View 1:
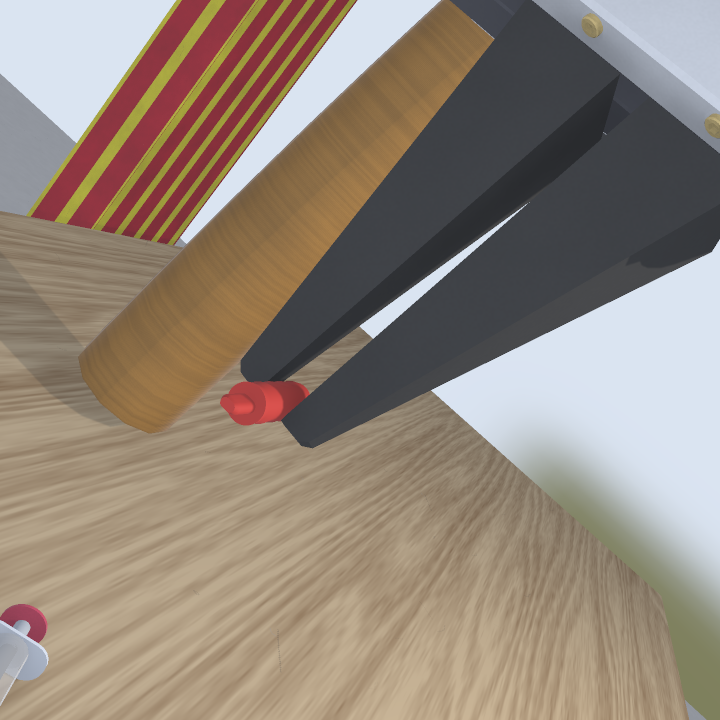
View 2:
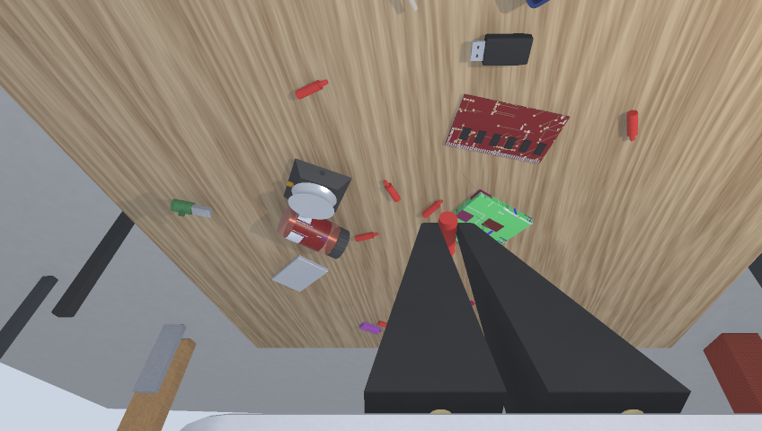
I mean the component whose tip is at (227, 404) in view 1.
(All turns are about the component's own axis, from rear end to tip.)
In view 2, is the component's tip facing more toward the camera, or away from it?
Away

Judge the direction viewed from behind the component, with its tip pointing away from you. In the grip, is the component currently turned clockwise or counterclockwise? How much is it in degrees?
Clockwise, 4 deg

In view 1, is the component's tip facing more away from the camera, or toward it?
Toward
